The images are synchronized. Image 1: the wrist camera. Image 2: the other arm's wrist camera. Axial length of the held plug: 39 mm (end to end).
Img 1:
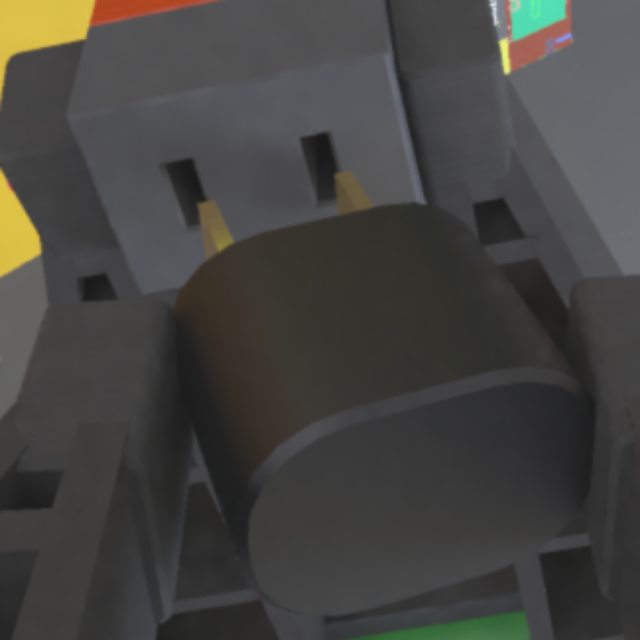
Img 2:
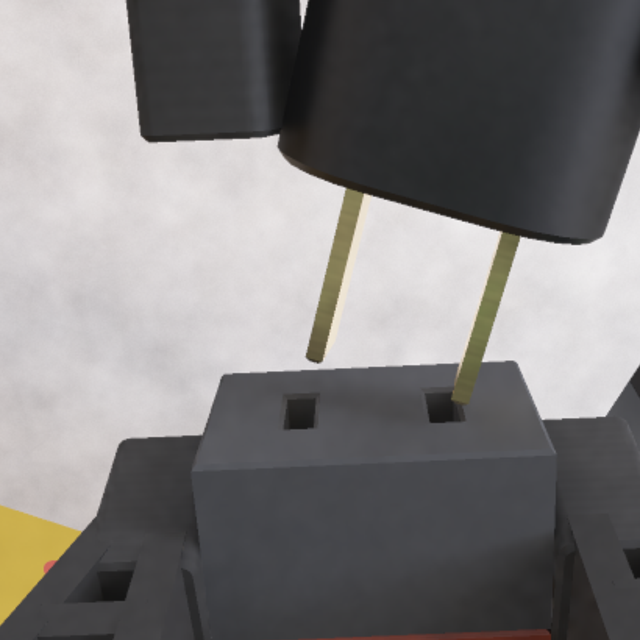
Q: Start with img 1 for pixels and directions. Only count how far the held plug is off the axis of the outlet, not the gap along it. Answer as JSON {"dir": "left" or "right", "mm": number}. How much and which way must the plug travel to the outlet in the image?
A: {"dir": "left", "mm": 2}
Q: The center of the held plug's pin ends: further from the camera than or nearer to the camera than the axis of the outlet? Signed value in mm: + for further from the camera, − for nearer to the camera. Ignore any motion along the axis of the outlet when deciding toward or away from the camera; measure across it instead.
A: 1
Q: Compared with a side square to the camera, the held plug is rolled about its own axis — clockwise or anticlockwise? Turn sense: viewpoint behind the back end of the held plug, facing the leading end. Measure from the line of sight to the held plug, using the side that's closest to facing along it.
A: clockwise
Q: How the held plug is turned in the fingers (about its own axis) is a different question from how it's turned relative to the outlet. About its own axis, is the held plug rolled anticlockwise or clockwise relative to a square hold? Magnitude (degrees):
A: 0 degrees
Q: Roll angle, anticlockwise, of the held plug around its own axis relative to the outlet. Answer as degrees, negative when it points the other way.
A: -9
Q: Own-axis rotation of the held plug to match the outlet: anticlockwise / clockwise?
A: anticlockwise
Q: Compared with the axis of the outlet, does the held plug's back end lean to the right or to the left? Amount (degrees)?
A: right, 16 degrees
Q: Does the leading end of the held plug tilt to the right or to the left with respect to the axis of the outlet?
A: left
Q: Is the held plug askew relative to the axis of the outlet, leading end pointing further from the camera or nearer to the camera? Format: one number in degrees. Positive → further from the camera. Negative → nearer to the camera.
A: 5
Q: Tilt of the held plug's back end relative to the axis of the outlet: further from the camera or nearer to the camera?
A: nearer
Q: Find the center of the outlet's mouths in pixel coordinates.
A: (255, 183)
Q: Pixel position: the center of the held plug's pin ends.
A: (277, 213)
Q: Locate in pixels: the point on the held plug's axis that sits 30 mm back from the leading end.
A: (386, 422)
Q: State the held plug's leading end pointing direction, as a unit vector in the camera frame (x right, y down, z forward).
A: [-0.33, -0.55, 0.77]
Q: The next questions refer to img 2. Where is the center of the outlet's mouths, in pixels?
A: (370, 407)
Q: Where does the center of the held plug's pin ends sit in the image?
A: (390, 373)
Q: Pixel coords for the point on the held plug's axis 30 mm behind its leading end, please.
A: (490, 10)
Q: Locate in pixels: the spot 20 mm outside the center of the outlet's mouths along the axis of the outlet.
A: (360, 180)
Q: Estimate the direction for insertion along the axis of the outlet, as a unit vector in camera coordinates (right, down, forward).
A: [0.05, 0.92, 0.40]
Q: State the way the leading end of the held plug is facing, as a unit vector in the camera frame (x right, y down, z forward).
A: [-0.24, 0.89, 0.38]
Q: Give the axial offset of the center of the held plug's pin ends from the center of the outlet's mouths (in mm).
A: 4 mm
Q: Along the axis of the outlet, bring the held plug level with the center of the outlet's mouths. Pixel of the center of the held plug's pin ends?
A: (391, 412)
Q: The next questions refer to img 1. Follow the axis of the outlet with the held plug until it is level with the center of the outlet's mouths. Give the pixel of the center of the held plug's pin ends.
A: (277, 190)
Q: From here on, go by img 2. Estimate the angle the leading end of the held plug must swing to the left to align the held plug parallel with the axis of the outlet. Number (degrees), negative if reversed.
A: -17
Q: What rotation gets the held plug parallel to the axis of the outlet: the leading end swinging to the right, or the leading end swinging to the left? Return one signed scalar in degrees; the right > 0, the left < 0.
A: 17
